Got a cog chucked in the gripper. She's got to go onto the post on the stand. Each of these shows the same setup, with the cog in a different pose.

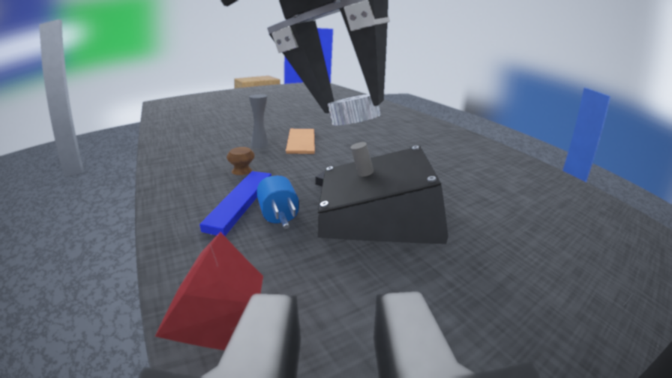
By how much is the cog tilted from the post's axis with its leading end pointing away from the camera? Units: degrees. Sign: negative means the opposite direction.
-7
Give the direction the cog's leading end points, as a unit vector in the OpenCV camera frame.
[0.22, 0.92, 0.32]

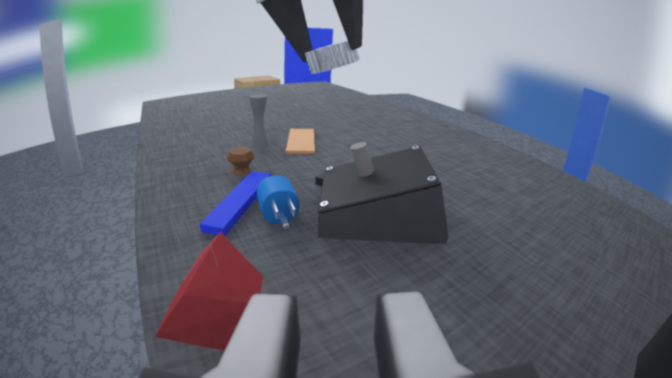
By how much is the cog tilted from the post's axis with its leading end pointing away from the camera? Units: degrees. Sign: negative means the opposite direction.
0
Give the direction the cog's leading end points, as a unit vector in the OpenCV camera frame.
[0.28, 0.86, 0.43]

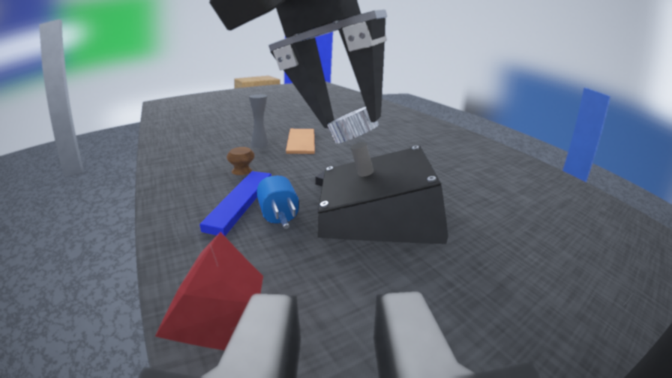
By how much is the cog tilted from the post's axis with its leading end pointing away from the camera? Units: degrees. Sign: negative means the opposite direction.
-10
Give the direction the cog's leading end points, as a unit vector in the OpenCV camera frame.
[0.41, 0.88, 0.24]

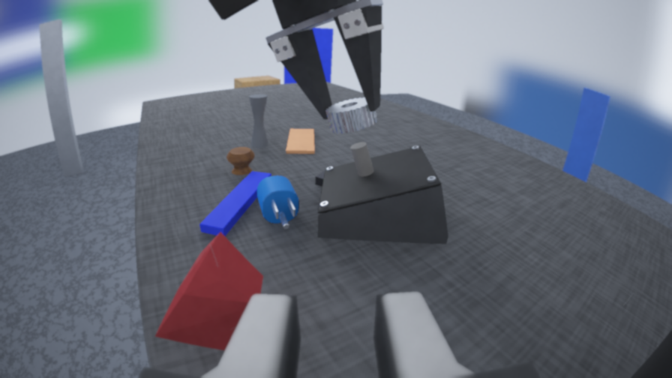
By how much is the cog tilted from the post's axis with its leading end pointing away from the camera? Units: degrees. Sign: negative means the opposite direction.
+1
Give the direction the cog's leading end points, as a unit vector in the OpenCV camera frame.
[0.24, 0.86, 0.45]
